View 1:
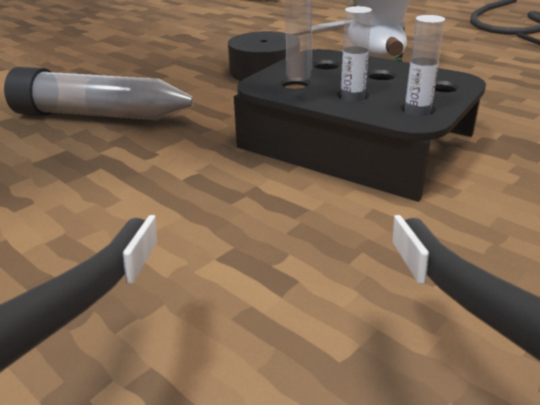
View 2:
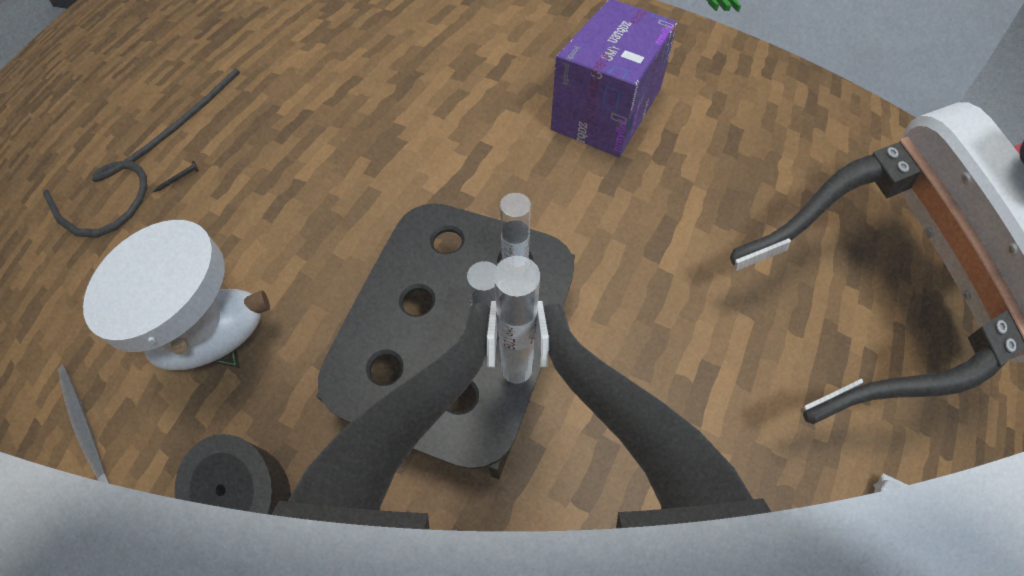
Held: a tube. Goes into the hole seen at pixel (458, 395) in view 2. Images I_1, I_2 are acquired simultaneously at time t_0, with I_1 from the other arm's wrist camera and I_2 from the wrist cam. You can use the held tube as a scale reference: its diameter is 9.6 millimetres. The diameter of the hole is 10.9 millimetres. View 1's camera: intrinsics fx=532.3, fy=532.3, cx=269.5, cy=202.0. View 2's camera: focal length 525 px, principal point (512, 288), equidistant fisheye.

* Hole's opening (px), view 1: (295, 82)
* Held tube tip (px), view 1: (299, 76)
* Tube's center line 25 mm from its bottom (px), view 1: (298, 9)
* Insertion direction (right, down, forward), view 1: [0.02, 0.84, 0.54]
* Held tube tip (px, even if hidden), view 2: (516, 369)
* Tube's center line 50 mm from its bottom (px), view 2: (516, 297)
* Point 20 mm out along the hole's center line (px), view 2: (452, 375)
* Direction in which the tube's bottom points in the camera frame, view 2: [0.01, 0.47, 0.89]
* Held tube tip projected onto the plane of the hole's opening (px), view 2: (516, 379)
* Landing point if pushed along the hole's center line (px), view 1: (298, 100)
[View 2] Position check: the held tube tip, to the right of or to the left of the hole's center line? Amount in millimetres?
Right, 19.3 mm
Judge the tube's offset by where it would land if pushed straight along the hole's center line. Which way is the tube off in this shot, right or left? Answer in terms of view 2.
It's off to the right.
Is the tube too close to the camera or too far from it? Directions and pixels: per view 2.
Too far
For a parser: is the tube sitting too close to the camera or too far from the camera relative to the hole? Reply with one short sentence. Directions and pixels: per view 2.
It is too far from the camera.
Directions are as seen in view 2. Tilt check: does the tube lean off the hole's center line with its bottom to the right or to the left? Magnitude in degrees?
0 degrees
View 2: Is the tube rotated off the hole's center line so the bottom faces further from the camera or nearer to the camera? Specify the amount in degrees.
Further, 1 degree
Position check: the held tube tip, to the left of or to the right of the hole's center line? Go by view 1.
Right
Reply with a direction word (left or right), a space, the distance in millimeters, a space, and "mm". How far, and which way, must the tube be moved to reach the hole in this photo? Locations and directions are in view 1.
left 1.5 mm
